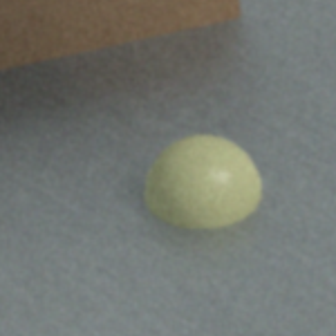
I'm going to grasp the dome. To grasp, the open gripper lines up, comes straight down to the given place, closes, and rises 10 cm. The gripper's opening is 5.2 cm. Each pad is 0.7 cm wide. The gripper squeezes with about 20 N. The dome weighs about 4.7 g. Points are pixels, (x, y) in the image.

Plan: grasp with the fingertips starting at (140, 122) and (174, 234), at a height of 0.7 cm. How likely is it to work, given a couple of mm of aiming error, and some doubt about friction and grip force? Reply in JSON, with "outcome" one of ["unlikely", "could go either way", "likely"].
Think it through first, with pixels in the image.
Way in: clear.
The fingers overlap it by 0.6 cm from their tips.
They meet a corner or a slope.
That's too steep for friction to hold.
Answer: {"outcome": "unlikely"}
